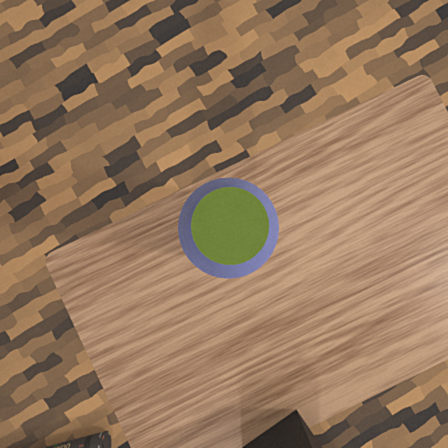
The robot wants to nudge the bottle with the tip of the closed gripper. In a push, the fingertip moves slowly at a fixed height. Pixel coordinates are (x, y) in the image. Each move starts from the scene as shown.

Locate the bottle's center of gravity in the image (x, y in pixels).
(227, 228)

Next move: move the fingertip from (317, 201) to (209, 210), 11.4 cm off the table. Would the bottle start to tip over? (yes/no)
yes

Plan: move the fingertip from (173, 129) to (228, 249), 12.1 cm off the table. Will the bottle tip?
Yes
